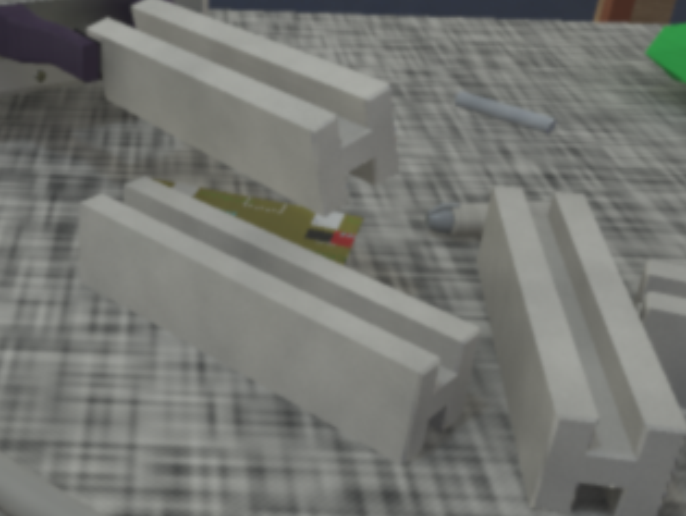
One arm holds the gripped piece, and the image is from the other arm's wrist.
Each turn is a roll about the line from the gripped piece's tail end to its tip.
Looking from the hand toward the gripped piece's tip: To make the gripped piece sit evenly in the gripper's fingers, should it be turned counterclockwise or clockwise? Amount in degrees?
16 degrees counterclockwise

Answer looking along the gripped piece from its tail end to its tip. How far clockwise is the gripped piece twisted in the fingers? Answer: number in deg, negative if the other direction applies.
+16

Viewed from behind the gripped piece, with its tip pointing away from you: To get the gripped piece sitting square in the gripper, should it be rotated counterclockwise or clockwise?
counterclockwise

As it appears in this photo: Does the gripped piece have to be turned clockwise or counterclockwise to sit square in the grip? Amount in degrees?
16 degrees clockwise
